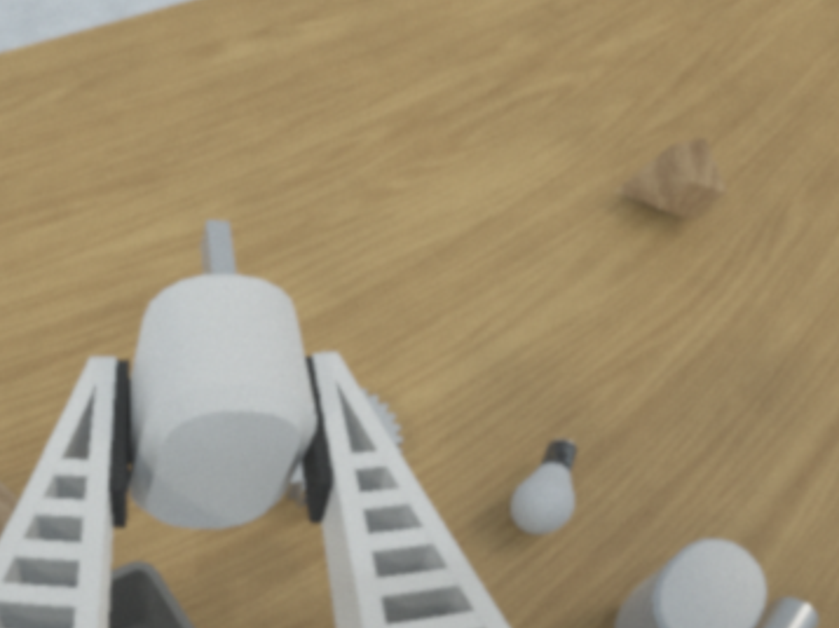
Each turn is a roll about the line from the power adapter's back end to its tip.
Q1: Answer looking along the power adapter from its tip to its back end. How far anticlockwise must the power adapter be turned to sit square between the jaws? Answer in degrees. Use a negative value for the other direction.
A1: -9
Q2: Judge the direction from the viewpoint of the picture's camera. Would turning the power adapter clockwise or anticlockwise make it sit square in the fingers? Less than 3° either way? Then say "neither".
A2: anticlockwise
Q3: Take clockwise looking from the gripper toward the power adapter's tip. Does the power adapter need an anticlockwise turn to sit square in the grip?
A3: yes
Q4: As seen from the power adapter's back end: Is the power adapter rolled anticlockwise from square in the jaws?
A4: no
